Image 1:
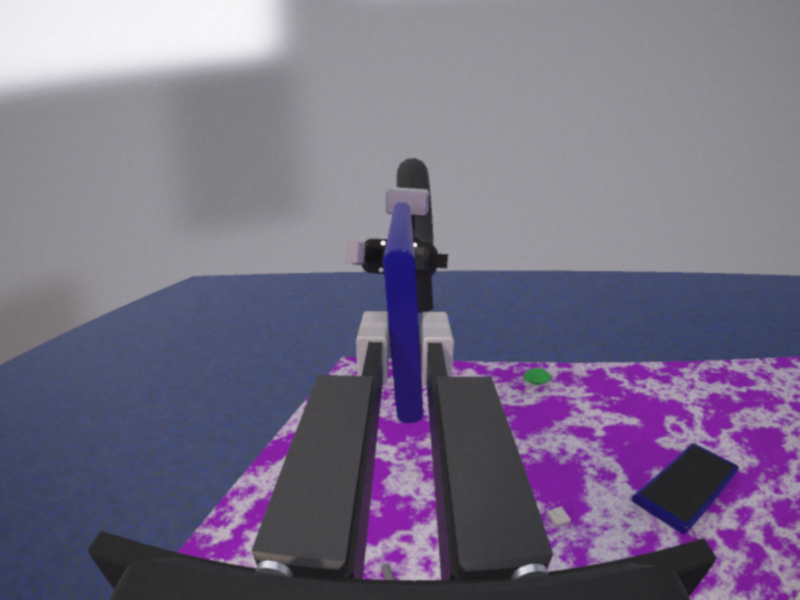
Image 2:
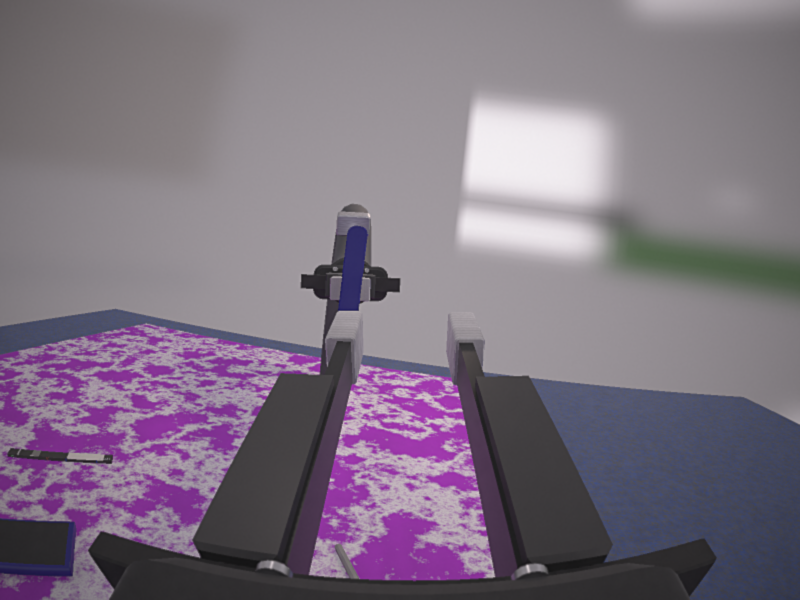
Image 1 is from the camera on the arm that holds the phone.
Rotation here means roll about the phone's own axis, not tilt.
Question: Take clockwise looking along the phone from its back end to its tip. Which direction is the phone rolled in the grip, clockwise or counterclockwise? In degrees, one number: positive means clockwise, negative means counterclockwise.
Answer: -4.2
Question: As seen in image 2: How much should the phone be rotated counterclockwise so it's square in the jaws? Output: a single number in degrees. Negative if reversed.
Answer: 4.2
